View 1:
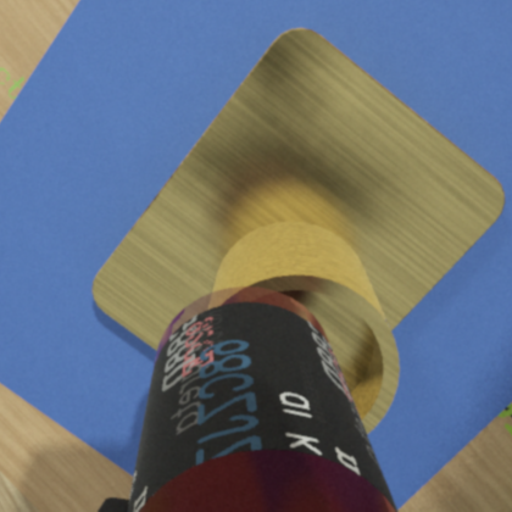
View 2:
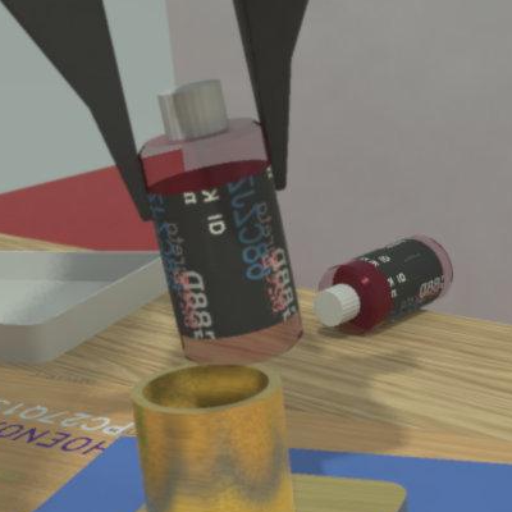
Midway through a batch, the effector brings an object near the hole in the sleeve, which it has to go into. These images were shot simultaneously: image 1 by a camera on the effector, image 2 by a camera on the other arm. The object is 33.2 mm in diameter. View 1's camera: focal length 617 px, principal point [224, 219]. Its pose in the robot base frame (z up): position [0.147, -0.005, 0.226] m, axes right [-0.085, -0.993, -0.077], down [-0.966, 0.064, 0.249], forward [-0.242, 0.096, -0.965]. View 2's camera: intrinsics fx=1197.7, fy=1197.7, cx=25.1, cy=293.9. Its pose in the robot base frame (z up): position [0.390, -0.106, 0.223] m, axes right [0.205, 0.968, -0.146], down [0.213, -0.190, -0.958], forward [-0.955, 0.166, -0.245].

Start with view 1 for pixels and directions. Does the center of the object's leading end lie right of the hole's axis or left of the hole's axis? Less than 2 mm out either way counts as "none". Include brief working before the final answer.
Leading end at [243, 364], hole at [296, 370]
Gap along the axis ≈ 11.2 mm
Pushed straight in, it lands at [246, 338]
Its miss has a component of 50.4 px left
Scale that way ≈ 4.84 px/mm
Offset = 50.4 / 4.84 = 10.4 mm
Answer: Left

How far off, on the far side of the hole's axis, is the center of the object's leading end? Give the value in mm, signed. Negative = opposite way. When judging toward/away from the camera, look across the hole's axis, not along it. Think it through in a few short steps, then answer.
View 1: leading end at [243, 364], hole at [296, 370]
View 2: leading end at [244, 348], hole at [205, 385]
Let g be the gap along the axis, d the offset away from view 1's camera, and s the offset to the right in view 1
s ≈ -10.4 mm
In view 1 it looks -1.5 mm out along the axis: 0.47 g + 0.88 d + 0.07 s = -1.5
In view 2 it looks 9.1 mm out along the axis: 0.94 g + 0.33 d - 0.08 s = 9.1
Solving: g = 11.2 mm, d = -6.9 mm
Answer: -6.9

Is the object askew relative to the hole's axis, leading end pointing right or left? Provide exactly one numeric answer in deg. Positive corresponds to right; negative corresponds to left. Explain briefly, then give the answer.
Leading end at [243, 364]
30 mm back along its center line: [254, 468]
If it were straight, that would be at [233, 465]
The difference has a component of 20.4 px right
At about 7.04 px/mm, that's 20.4 / 7.04 = 2.9 mm
Its tail end leans asin(2.9 / 30) = 6° that way, so its leading end points left
Answer: -6

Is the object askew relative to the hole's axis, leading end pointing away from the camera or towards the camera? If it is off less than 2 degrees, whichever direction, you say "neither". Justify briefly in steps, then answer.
If it were straight, the object would be seen about 28° from end-on
It's seen about 29° from end-on
Its tail end leans 29 - 28 = 1° away from the camera, so its leading end points towards the camera
Answer: neither
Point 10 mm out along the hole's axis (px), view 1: [298, 395]
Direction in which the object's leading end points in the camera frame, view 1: [-0.02, -0.26, 0.96]
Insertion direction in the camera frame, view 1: [0.08, -0.25, 0.97]
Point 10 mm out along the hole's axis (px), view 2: [201, 352]
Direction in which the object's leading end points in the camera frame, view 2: [0.24, 0.94, 0.24]
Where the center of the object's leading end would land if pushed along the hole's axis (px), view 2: [248, 386]
